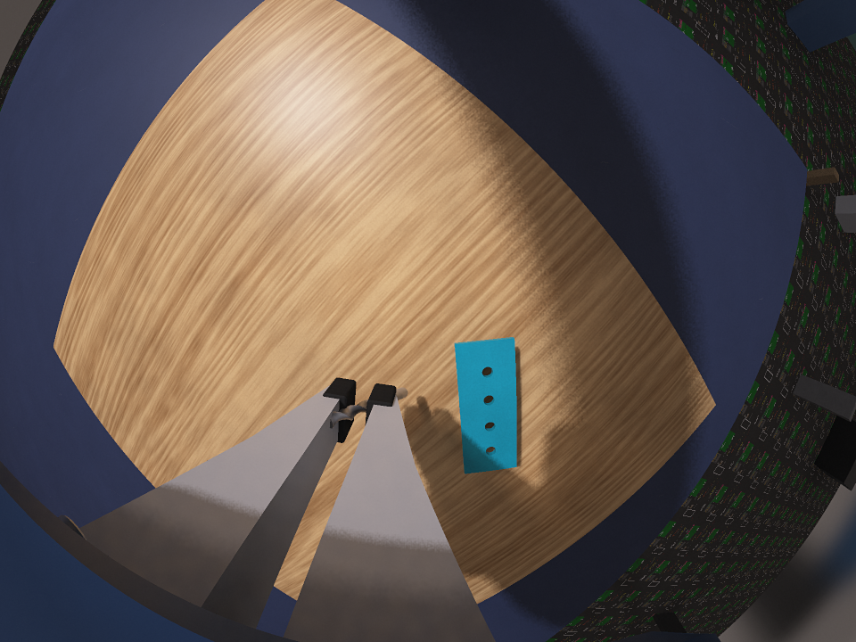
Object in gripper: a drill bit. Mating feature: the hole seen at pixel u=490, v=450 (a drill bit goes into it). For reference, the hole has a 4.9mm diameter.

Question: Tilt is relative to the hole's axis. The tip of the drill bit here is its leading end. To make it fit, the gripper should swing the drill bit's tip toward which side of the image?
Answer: Left
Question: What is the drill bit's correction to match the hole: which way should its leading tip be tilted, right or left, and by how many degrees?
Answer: Left, 14.2 degrees
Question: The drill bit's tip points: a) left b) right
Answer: b
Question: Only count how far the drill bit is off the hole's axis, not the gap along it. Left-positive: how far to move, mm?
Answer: -37 mm
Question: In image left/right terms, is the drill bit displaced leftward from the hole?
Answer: Yes
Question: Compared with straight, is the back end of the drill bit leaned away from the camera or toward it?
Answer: Toward the camera
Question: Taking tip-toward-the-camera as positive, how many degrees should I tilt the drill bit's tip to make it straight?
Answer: 15.1 degrees
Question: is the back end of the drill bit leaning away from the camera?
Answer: no
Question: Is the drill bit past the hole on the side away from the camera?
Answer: No
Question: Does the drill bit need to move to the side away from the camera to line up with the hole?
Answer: Yes
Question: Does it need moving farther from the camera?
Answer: Yes.
